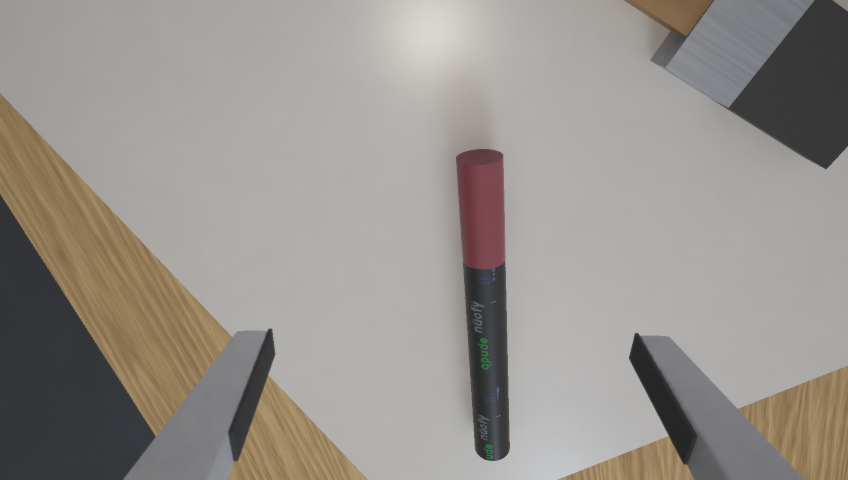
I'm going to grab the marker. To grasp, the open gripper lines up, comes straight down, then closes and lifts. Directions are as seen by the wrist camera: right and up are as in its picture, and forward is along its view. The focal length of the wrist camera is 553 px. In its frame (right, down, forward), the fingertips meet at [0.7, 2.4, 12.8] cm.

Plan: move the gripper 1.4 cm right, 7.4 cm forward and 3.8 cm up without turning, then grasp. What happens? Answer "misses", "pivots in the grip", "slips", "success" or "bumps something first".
success
